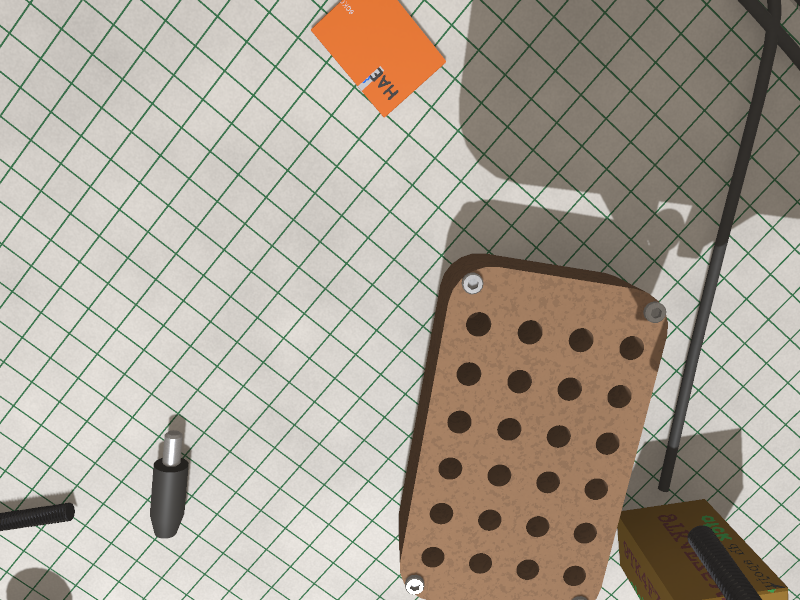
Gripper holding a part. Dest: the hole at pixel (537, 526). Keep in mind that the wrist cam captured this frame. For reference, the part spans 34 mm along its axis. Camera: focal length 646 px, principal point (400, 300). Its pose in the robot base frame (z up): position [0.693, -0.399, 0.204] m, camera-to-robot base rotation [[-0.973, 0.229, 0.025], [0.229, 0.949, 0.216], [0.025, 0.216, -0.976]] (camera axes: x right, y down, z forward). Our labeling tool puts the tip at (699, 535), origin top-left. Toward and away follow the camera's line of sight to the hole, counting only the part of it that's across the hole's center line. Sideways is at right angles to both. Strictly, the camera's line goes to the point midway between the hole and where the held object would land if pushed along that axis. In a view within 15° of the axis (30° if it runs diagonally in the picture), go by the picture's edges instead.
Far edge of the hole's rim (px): (543, 535)
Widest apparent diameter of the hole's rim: 24 px
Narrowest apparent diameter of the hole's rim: 21 px
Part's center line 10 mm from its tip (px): (721, 566)
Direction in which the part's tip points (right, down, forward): [-0.01, -0.31, 0.95]
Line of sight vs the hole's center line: 34 deg
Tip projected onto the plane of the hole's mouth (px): (627, 449)
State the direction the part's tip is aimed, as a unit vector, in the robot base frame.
[-0.04, -0.09, -0.99]
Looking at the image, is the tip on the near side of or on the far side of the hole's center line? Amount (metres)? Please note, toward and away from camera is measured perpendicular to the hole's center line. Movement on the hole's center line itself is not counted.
Near side, 0.0081 m
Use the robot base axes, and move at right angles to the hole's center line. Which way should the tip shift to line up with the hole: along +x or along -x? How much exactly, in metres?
+x, 0.0303 m
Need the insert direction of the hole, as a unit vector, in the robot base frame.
[0.00, 0.00, -1.00]
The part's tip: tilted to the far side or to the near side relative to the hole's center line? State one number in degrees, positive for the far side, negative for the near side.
-5
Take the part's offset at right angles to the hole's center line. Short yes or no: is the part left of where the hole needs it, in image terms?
No
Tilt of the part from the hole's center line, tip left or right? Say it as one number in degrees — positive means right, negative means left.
4
